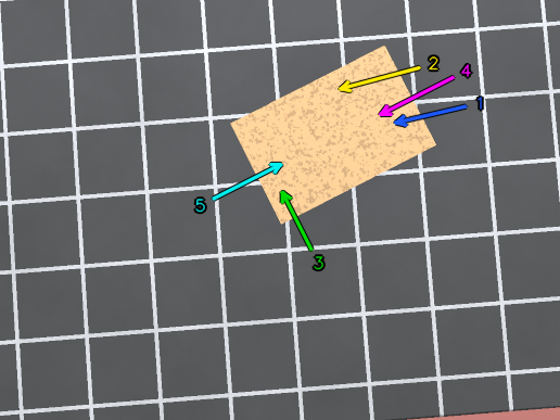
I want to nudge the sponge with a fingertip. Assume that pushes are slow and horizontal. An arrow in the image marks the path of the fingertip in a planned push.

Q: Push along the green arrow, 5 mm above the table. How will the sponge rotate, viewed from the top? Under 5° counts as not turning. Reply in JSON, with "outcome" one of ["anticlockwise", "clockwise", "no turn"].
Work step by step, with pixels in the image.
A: The push goes from [311, 249] to [282, 192].
In the image, it goes mostly up.
The center of mass is at [332, 136].
The push's line passes left of the center of mass.
Pushing up, left of the center of mass, turns it clockwise.
Answer: {"outcome": "clockwise"}
